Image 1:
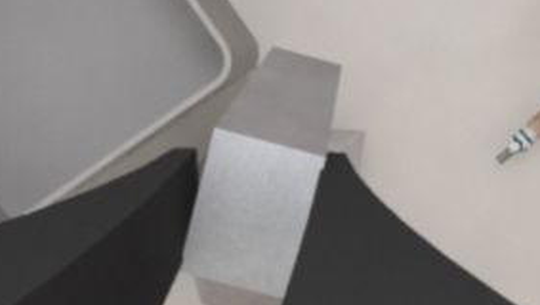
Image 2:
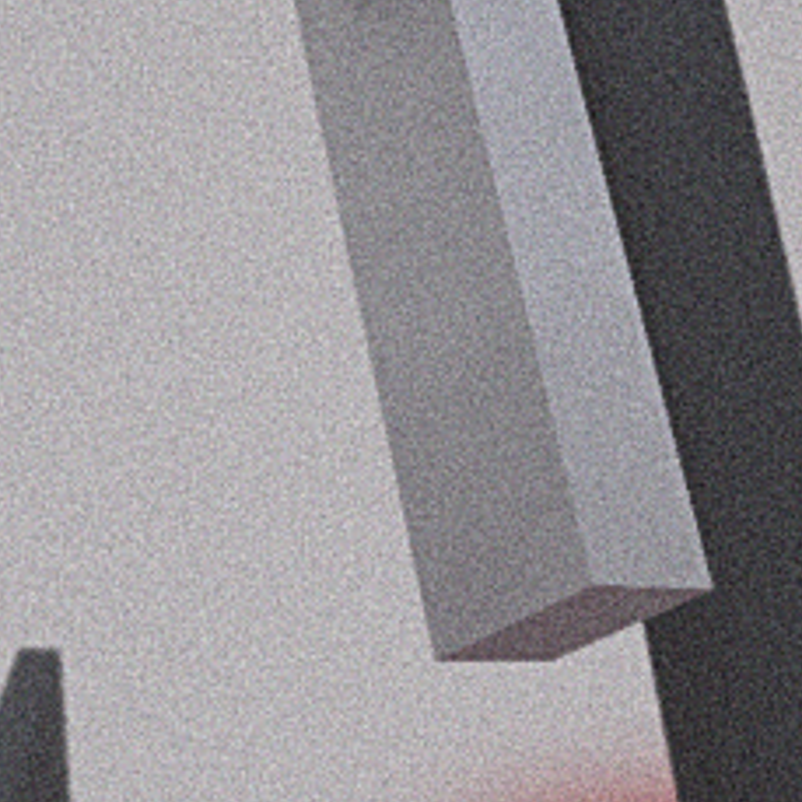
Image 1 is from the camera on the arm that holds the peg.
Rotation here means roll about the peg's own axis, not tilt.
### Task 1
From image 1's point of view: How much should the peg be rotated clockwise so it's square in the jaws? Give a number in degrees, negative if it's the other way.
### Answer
-14.0
